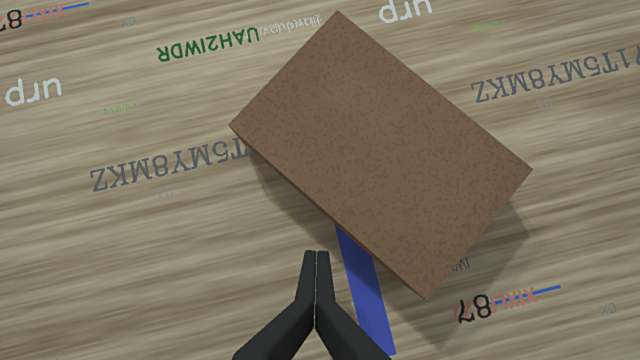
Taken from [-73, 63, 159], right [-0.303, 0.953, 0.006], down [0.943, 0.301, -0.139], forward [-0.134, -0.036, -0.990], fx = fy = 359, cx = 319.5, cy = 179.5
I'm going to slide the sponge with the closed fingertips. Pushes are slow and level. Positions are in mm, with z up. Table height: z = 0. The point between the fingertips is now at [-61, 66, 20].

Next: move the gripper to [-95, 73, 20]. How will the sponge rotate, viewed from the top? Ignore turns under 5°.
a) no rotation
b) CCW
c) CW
a
